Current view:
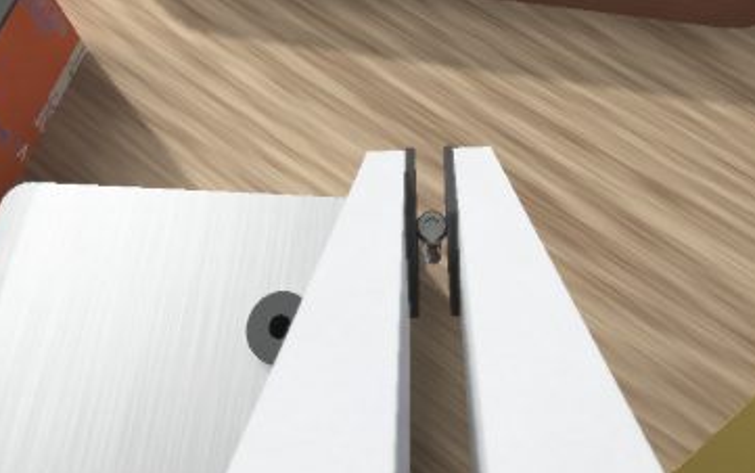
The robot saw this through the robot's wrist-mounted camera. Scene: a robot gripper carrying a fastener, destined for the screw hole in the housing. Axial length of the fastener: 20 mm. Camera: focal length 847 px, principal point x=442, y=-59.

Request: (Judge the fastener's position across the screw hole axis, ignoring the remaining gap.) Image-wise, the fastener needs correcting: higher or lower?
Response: Lower

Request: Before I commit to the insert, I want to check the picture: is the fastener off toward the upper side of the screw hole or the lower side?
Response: It's off toward the upper side in the picture.

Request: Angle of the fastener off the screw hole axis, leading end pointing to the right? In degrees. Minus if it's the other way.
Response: 0

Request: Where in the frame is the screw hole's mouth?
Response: x=279, y=326

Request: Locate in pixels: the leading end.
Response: x=432, y=255

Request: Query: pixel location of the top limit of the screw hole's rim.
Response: x=281, y=314

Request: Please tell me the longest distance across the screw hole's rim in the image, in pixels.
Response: 25

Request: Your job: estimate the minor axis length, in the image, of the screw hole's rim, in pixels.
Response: 22

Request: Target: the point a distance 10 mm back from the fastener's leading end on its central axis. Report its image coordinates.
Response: x=432, y=241

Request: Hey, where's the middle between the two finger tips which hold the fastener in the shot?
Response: x=430, y=194

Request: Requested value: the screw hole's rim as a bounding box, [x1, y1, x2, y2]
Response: [268, 314, 291, 339]

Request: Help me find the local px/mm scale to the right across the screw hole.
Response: 5.9

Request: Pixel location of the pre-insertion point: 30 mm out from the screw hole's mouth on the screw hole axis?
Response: x=245, y=292

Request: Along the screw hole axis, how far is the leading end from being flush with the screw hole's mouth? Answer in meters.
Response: Can't tell exactly from nearly end-on: about 0.000 to 0.011 m. A look from the side would help.

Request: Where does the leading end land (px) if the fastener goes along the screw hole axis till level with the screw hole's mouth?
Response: x=433, y=263

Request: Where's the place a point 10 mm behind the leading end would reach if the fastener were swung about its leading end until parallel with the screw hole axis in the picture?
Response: x=432, y=241

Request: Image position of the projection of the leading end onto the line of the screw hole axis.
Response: x=274, y=320

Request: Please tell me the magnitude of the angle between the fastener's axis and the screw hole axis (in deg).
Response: 0
